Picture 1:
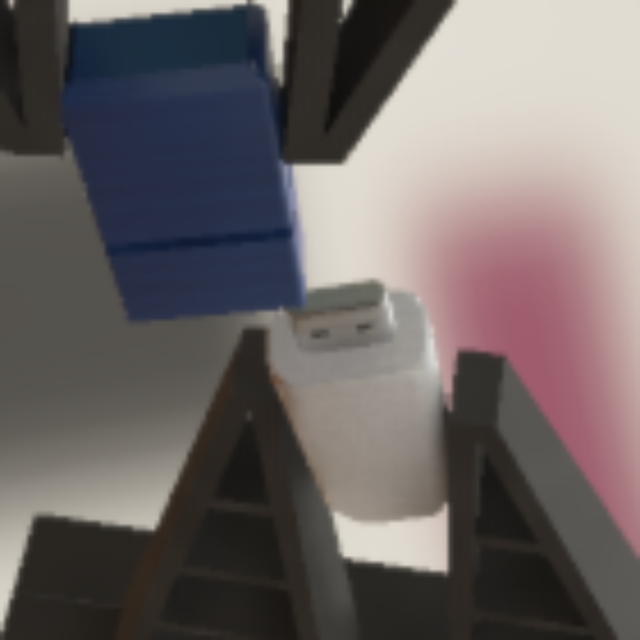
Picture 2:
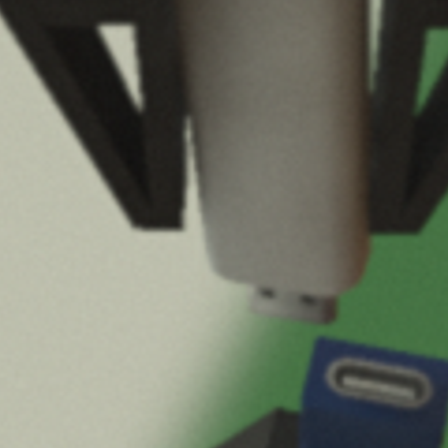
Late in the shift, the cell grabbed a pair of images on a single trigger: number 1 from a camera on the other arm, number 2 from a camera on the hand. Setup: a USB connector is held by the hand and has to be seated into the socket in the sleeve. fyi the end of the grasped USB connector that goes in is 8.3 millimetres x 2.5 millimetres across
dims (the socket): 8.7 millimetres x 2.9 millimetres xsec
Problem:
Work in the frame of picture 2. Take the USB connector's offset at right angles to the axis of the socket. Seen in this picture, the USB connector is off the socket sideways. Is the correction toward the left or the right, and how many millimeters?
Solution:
Toward the right, 8.1 mm
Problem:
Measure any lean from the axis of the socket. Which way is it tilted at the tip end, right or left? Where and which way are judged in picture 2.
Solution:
right
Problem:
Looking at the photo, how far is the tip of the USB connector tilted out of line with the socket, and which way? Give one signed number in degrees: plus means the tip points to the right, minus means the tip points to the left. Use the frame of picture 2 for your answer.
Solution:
3°
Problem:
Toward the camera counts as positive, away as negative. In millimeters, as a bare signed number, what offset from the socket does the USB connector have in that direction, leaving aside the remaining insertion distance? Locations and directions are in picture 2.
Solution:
-3.2
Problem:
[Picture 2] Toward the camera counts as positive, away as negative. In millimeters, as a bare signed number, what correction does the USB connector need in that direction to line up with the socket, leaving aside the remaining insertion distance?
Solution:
3.2
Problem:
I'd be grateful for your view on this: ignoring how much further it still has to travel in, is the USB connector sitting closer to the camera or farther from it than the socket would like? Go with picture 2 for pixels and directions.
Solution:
farther
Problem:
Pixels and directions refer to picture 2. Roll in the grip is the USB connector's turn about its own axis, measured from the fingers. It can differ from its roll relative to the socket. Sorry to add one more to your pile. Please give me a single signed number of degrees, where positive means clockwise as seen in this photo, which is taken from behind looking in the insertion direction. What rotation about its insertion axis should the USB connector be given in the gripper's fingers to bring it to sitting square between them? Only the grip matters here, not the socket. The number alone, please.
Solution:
-14
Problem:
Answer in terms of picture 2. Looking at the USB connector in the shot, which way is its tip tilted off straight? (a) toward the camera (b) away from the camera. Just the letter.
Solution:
a
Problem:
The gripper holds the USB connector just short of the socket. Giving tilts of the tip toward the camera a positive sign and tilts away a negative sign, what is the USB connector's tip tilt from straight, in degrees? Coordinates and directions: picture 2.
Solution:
+9°
